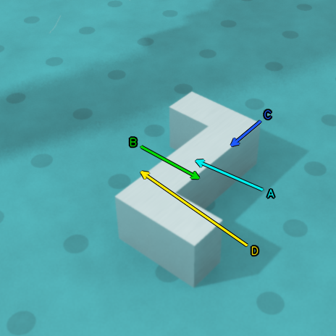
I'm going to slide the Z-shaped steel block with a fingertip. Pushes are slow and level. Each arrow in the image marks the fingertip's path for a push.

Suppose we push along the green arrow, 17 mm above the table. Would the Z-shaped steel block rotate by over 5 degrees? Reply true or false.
false
